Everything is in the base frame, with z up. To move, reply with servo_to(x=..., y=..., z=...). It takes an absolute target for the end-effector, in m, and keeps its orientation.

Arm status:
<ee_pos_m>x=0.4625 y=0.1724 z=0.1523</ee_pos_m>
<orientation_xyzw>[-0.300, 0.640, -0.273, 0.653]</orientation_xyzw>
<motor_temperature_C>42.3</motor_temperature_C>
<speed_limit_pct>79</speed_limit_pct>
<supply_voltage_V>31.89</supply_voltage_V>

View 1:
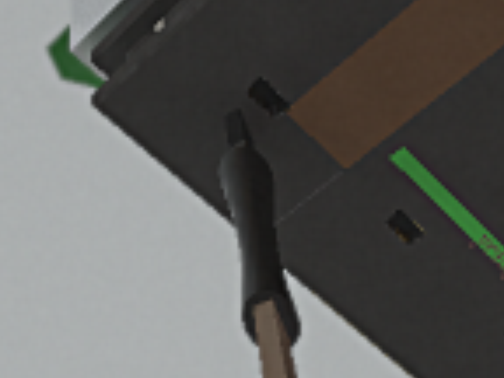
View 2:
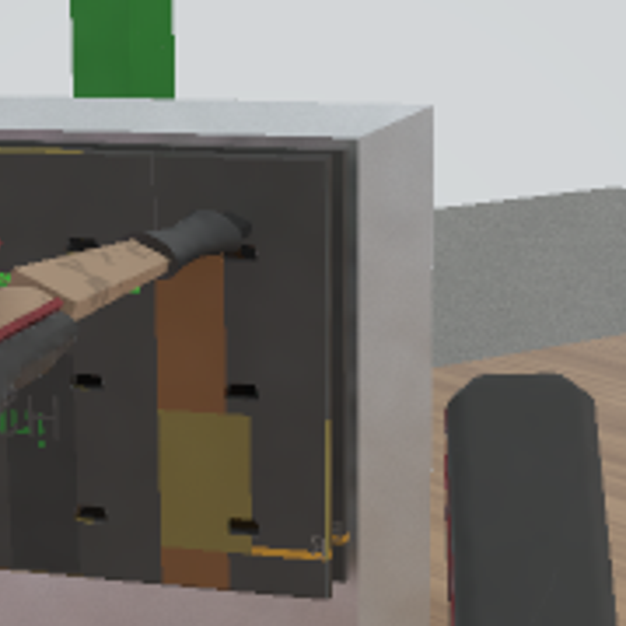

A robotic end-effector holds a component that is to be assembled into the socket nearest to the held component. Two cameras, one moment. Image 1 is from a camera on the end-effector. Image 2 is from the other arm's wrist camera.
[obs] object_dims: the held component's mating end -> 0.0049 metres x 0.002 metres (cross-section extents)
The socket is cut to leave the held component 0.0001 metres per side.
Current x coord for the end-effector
0.4625
